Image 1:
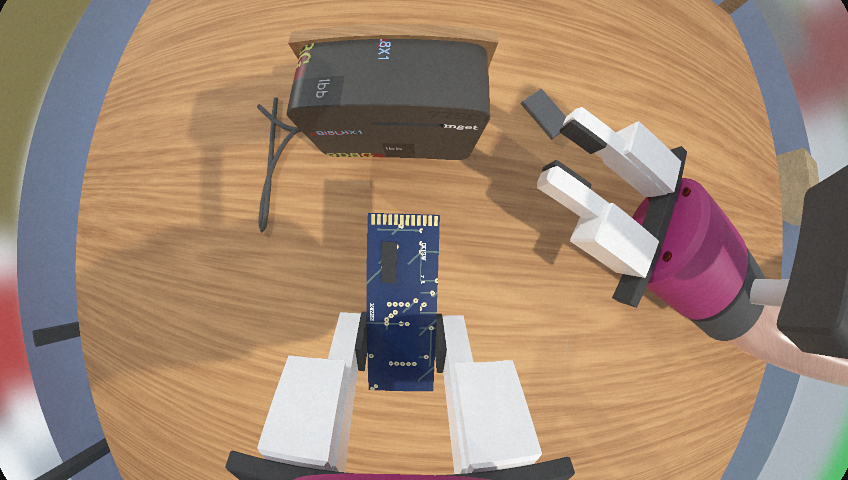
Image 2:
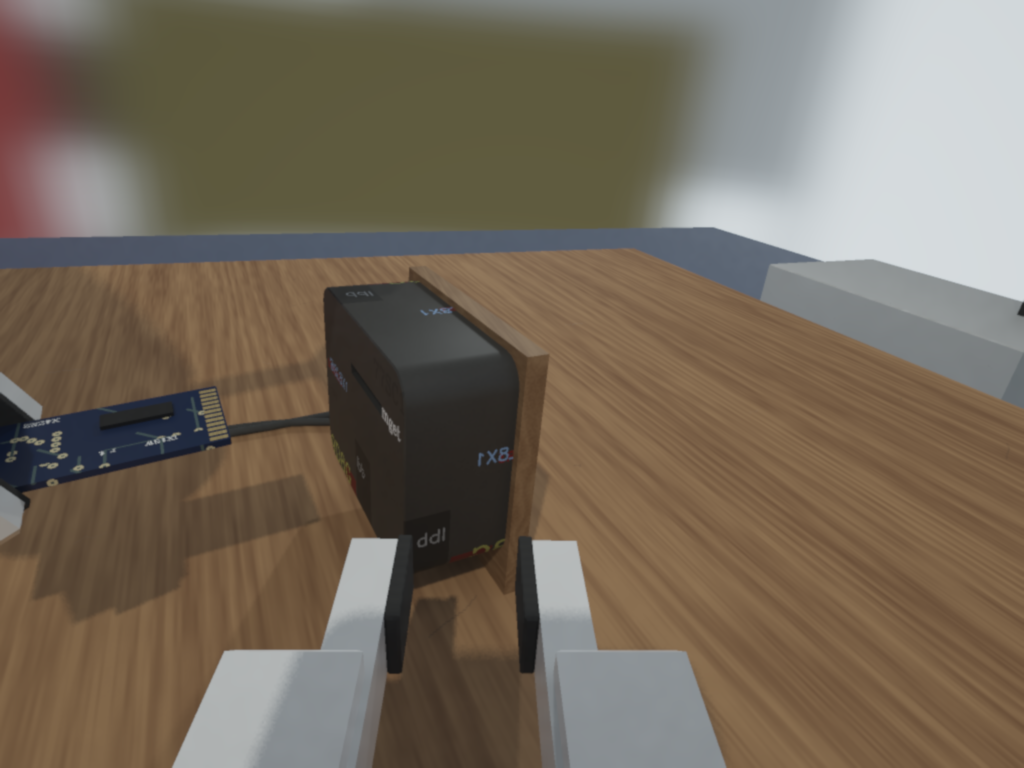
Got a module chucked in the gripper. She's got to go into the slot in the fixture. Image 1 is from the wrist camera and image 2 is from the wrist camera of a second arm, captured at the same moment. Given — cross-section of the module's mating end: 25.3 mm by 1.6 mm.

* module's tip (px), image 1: (403, 213)
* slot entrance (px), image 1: (407, 124)
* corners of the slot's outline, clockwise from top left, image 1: (370, 121), (443, 124), (442, 127), (371, 125)
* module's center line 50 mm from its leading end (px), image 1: (401, 349)
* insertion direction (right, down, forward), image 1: [0.04, -1.00, 0.03]
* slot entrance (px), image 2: (365, 387)
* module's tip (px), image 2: (223, 413)
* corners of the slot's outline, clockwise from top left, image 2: (351, 362), (381, 405), (381, 416), (351, 372)
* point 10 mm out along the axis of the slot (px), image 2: (326, 393)
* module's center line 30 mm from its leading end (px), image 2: (69, 445)
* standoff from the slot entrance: 33.7 mm
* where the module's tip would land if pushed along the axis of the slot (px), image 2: (366, 391)
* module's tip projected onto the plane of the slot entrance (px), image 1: (408, 125)

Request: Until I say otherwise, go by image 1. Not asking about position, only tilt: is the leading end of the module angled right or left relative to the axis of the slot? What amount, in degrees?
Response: left, 1 degree

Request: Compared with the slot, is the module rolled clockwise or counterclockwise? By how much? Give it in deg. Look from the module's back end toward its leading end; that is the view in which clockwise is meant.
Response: clockwise, 2 degrees

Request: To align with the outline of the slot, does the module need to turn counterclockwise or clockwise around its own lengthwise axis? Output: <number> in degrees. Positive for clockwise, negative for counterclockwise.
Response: -2

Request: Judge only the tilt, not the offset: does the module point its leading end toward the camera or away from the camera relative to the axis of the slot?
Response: toward

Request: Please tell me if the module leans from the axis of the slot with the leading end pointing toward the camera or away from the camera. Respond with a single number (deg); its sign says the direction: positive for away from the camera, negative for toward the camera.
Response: -4

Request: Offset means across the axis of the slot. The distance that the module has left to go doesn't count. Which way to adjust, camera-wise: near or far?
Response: Near.

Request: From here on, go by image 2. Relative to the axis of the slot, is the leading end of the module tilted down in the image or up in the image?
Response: up

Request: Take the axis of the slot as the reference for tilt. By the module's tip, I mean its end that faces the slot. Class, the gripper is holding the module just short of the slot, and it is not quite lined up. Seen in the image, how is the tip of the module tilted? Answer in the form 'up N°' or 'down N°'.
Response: up 4°
